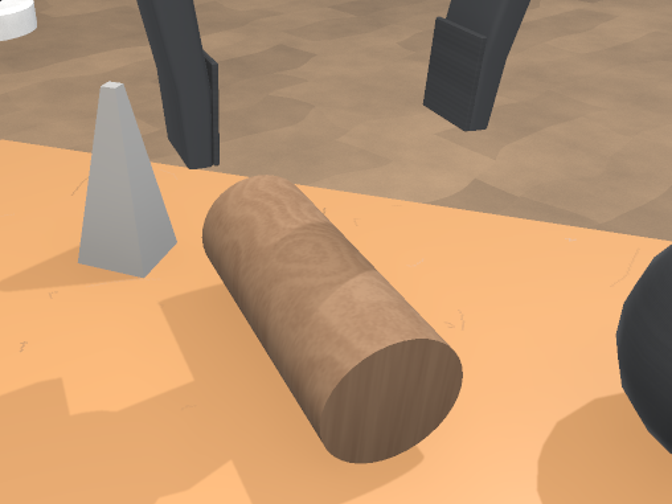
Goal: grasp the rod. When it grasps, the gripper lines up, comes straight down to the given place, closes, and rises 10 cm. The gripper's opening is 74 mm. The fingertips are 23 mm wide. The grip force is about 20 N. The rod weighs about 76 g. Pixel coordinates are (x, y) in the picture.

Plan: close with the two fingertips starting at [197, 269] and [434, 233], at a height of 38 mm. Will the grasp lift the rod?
No.
